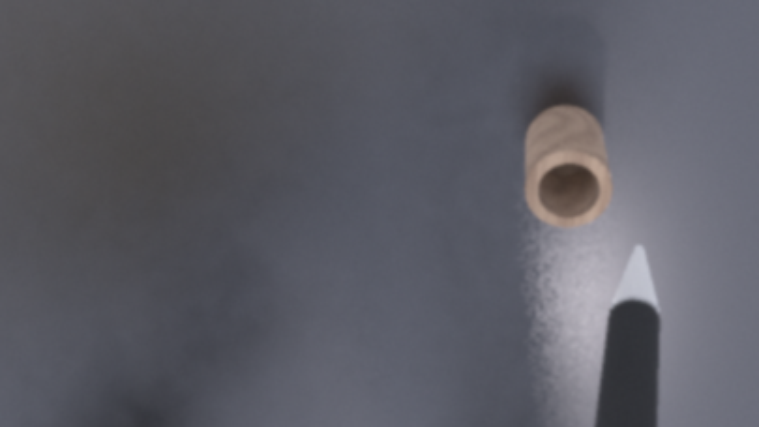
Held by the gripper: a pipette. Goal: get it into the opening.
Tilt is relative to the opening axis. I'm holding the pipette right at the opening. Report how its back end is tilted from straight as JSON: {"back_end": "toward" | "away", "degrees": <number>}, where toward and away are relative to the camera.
{"back_end": "toward", "degrees": 2.0}
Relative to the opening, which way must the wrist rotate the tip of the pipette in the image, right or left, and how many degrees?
Left, 9.2 degrees
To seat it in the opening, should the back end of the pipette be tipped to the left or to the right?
right
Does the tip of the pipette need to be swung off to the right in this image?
No.
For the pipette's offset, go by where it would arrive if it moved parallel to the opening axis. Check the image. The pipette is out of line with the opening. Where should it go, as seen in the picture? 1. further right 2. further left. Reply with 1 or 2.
2
